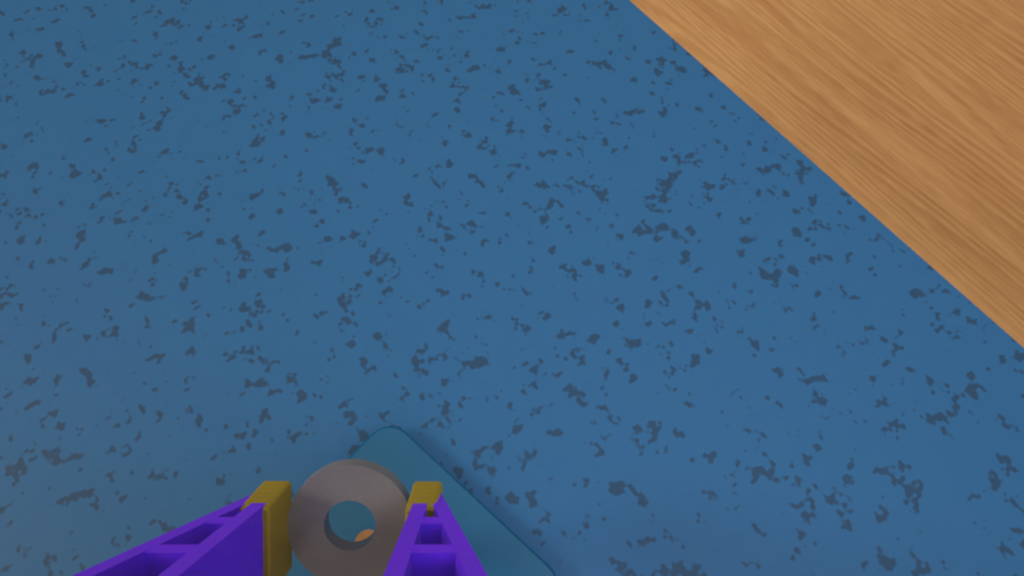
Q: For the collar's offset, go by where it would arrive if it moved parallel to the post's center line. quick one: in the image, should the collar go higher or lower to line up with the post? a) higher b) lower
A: b
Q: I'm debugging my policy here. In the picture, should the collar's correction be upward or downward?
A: Downward
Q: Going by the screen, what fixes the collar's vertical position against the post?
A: Bring it lower
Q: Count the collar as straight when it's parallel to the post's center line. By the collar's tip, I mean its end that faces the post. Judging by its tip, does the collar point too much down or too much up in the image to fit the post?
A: up
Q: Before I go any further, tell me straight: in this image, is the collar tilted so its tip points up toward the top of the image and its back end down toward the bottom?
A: Yes
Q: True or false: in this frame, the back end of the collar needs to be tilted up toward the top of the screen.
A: True
